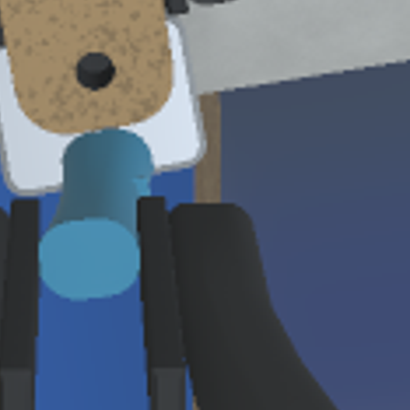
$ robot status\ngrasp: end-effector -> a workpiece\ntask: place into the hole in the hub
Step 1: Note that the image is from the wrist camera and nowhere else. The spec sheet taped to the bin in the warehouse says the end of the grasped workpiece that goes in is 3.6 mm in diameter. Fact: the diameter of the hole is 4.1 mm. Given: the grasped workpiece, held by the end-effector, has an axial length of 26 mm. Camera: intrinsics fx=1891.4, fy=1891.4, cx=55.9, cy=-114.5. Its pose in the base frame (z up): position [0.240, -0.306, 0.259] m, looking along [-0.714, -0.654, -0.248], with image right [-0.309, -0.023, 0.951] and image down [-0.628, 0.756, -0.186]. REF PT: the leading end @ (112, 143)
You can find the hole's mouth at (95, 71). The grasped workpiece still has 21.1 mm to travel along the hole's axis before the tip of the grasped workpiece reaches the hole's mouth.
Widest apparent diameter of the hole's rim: 39 px
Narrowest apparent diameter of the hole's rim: 37 px
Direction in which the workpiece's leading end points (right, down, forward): [0.10, -0.22, 0.97]
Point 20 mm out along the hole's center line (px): (96, 138)
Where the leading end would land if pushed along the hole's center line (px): (108, 71)
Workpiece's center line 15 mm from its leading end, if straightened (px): (115, 205)
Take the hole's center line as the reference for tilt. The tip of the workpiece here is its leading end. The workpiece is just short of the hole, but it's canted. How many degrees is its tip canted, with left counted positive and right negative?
-5°
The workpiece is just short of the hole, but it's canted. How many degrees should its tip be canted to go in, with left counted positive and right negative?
+5°
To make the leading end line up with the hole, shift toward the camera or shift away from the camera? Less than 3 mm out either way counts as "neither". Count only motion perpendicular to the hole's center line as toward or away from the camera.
neither
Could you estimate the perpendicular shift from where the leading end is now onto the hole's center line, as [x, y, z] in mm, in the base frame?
[0.5, 0.0, -1.4]
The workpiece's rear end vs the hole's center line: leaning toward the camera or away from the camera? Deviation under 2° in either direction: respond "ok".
ok
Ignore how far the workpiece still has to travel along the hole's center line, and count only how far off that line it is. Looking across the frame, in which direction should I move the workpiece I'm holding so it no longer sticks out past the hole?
To the left.
